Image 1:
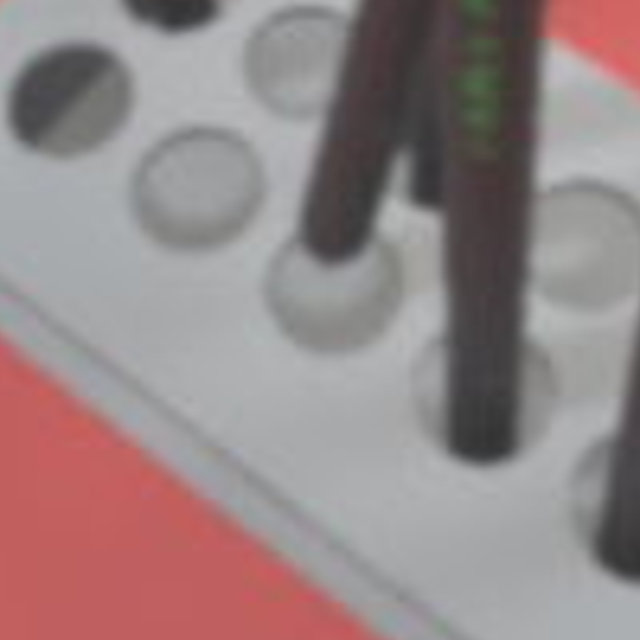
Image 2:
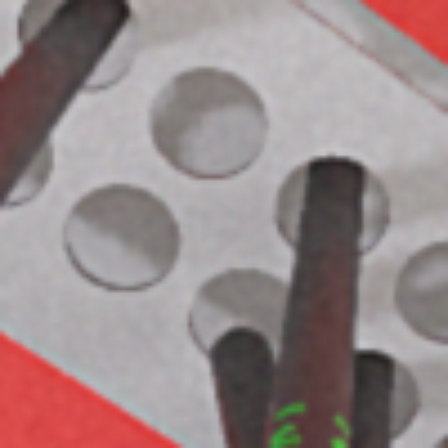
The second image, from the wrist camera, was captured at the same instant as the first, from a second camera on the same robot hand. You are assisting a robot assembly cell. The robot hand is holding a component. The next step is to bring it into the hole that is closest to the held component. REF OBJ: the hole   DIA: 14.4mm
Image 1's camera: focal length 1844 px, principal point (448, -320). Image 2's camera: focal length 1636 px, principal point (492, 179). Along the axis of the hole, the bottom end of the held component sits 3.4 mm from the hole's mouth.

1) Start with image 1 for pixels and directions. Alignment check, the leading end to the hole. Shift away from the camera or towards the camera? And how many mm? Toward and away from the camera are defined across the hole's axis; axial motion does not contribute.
0.9 mm towards
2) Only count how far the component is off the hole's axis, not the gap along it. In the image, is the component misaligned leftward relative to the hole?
Yes
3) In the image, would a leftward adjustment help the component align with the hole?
No
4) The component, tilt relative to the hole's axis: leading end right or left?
left
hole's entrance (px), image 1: (335, 286)
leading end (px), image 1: (322, 267)
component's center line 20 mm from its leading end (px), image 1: (349, 180)
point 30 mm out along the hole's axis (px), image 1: (318, 158)
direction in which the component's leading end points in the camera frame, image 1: [-0.18, 0.65, 0.74]
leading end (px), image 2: (233, 326)
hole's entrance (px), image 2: (245, 320)
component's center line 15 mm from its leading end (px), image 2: (245, 375)
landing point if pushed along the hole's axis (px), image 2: (235, 315)
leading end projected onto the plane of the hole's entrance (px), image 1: (324, 280)
